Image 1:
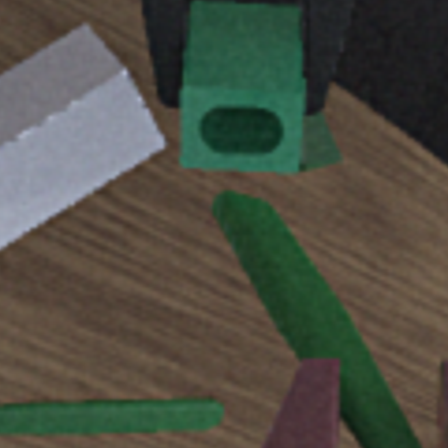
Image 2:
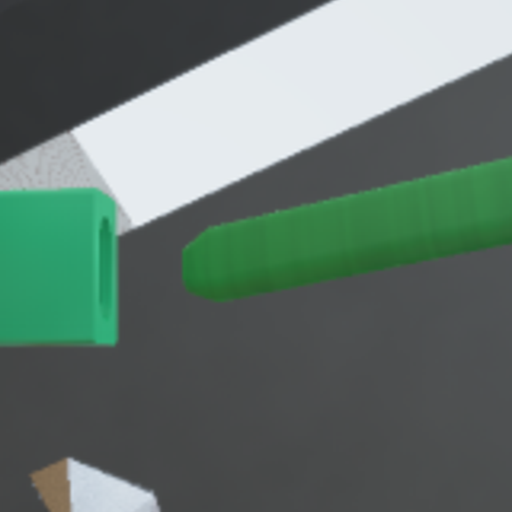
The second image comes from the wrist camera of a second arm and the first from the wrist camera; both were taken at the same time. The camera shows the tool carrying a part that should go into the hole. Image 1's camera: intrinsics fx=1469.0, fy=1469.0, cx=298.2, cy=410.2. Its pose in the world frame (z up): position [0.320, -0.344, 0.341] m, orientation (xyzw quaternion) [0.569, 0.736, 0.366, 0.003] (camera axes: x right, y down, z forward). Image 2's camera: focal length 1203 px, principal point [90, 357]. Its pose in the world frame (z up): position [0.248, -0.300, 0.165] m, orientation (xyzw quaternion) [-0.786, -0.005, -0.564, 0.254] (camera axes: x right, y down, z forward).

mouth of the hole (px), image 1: [241, 130]
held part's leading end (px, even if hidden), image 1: [239, 204]
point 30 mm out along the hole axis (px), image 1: [239, 222]
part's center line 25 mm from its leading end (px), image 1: [267, 249]
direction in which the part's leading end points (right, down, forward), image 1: [-0.20, -0.39, 0.90]
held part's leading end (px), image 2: [187, 270]
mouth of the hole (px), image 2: [105, 268]
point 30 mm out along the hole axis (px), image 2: [336, 265]
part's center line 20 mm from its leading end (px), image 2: [327, 240]
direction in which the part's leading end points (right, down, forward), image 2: [-0.88, 0.17, 0.45]
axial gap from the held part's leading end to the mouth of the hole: 9.8 mm
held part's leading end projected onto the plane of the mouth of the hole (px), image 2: [117, 271]
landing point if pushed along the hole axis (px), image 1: [240, 176]

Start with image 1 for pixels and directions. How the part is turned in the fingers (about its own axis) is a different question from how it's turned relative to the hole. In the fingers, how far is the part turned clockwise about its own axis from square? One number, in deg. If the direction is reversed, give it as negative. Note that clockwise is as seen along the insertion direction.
19

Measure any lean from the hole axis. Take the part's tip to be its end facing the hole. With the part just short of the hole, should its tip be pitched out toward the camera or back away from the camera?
Out toward the camera

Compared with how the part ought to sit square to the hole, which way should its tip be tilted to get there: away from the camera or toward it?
Toward it

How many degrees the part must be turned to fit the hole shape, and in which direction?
17° counterclockwise

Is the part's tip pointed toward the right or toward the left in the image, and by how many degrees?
Toward the left, 10°

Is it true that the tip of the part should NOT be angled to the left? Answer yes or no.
yes

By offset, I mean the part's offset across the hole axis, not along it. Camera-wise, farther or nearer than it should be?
Farther

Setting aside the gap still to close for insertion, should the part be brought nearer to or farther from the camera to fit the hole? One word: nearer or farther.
nearer

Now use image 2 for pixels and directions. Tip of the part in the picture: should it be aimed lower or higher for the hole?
higher

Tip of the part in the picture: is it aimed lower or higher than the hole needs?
lower
